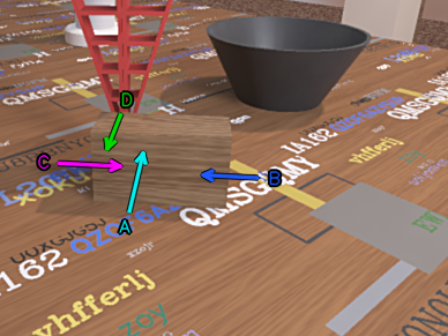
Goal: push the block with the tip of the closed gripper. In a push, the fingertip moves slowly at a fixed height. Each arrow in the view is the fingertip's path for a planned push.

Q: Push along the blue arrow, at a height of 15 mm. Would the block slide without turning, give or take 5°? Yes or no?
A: Yes
